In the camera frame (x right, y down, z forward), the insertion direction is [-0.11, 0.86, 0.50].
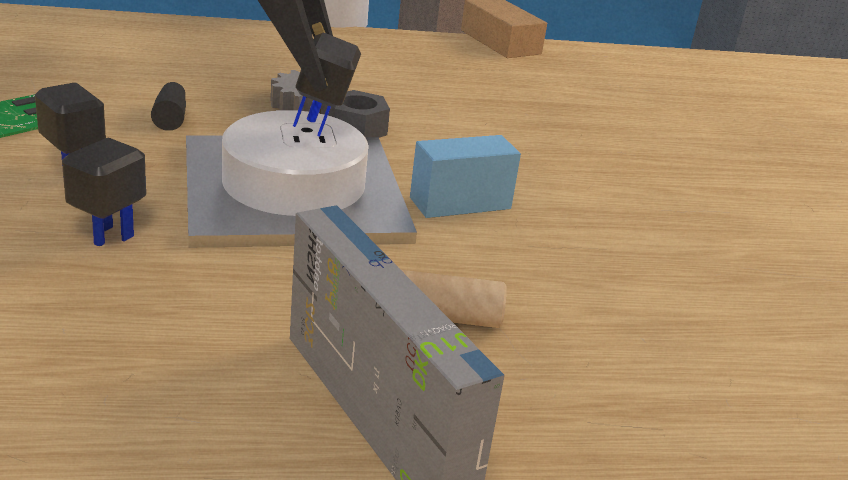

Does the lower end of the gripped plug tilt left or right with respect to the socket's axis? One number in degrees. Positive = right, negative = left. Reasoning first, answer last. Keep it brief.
Lower end at [308, 125]
30 mm back along its center line: [327, 72]
If it were straight, that would be at [312, 68]
The difference has a component of 16.1 px right
At about 2.08 px/mm, that's 16.1 / 2.08 = 7.7 mm
Its top leans asin(7.7 / 30) = 15° that way, so its lower end points left
Answer: -15

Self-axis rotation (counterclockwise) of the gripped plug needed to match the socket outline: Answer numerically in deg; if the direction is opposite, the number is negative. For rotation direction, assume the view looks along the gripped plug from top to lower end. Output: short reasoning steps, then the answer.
Across its lower end, its midline runs from [295, 120] to [322, 130]
Matched to the socket, that would run from [295, 121] to [322, 128]
So it's rolled about 16° clockwise
Answer: 16

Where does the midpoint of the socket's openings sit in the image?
[308, 134]

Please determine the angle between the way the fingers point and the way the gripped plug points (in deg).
41

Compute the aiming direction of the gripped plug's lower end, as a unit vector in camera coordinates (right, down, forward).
[-0.36, 0.80, 0.48]

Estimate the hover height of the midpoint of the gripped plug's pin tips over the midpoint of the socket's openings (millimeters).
5.7

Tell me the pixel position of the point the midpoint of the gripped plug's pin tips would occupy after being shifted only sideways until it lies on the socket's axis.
[308, 124]

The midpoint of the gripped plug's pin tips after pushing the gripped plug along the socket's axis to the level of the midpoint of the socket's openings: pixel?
[308, 135]
